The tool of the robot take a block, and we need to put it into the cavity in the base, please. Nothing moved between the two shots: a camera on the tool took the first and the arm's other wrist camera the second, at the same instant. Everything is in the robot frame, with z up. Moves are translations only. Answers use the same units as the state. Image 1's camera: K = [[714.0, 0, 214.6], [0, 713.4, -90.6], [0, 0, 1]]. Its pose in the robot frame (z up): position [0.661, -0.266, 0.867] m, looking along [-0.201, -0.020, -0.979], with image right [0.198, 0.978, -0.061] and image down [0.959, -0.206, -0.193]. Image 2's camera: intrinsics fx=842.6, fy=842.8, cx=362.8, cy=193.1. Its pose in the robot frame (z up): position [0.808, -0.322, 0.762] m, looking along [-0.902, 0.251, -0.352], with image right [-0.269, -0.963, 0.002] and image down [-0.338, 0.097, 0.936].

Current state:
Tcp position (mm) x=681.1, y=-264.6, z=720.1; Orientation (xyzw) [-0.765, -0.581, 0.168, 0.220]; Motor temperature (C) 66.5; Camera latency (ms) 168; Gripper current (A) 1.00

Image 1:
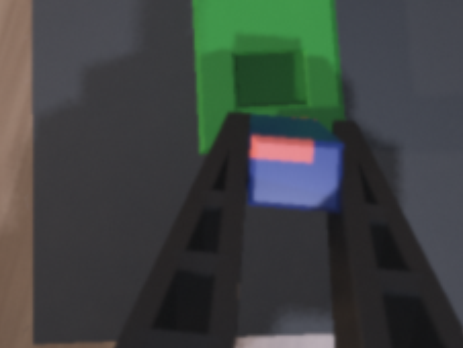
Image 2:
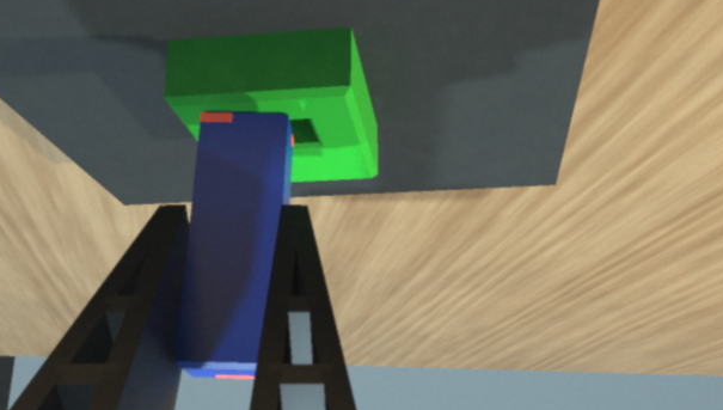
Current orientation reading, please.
[-0.765, -0.581, 0.168, 0.220]
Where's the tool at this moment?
x=681.1, y=-264.6, z=720.1
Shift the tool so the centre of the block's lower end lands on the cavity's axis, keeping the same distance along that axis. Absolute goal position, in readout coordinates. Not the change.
x=667.6, y=-263.8, z=720.1
